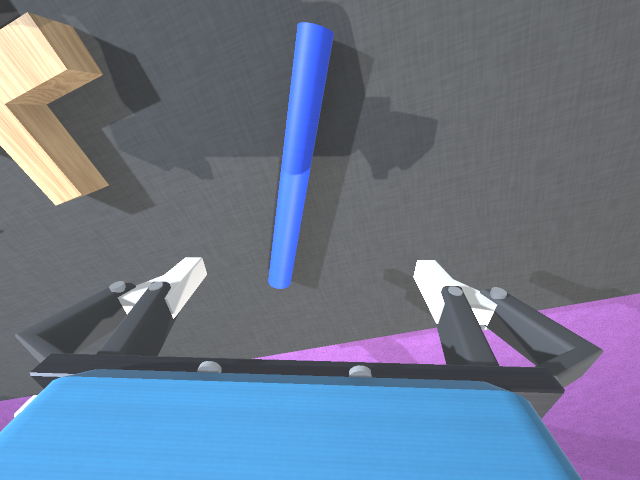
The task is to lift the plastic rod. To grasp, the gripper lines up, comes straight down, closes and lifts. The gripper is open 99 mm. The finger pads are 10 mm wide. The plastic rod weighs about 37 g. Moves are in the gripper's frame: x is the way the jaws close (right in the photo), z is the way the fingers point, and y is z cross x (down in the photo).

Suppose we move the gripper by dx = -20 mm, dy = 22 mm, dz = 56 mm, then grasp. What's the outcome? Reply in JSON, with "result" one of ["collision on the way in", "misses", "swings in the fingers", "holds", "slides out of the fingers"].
{"result": "slides out of the fingers"}

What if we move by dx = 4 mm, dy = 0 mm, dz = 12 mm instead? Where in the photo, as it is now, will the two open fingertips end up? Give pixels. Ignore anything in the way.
(222, 252) and (414, 254)

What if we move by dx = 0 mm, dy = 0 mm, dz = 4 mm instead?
(208, 262) and (412, 264)
